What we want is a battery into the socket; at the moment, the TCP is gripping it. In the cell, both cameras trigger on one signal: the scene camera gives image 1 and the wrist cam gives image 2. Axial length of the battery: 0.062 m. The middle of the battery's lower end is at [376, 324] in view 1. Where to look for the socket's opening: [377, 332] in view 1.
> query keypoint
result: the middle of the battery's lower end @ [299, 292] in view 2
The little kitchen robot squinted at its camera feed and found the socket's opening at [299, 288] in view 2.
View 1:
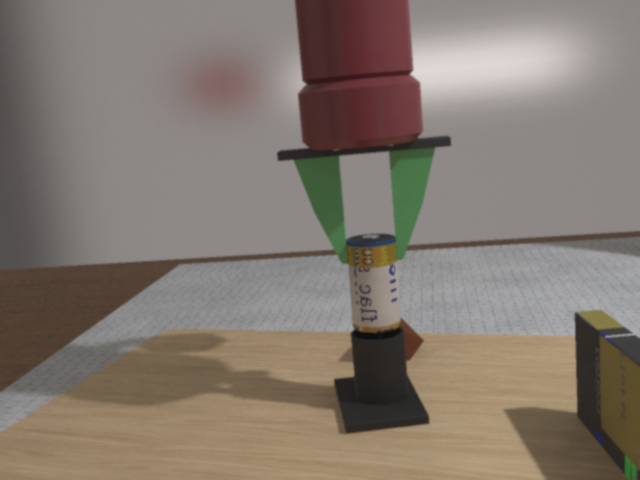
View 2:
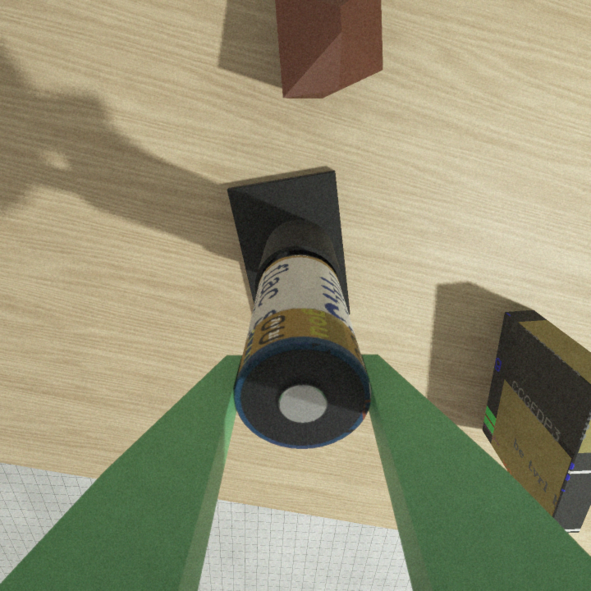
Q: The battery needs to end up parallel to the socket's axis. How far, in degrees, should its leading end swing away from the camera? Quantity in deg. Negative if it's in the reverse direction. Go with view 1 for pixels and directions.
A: 0
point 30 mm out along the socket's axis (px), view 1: [373, 289]
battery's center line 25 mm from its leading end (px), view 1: [374, 289]
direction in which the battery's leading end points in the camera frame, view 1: [0.08, 0.98, 0.19]
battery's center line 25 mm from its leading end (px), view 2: [300, 324]
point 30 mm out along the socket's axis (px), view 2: [299, 324]
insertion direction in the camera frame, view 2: [0.02, -0.42, 0.91]
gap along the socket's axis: 0.50 cm
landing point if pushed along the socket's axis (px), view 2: [299, 287]
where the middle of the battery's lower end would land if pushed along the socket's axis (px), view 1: [377, 331]
